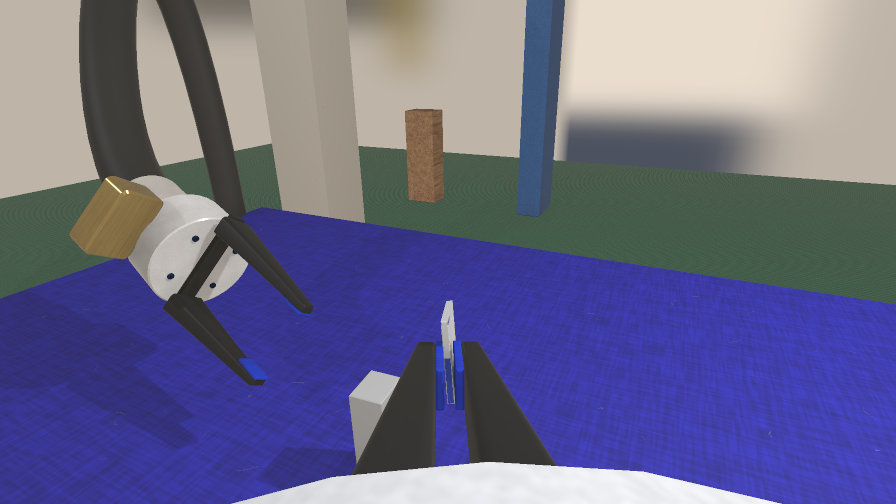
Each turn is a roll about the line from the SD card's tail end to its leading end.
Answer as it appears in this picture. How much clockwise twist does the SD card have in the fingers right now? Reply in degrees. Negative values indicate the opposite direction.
-4

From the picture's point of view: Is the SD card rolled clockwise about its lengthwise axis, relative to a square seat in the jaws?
No

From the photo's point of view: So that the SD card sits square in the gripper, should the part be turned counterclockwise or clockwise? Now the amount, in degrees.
Clockwise, 4 degrees
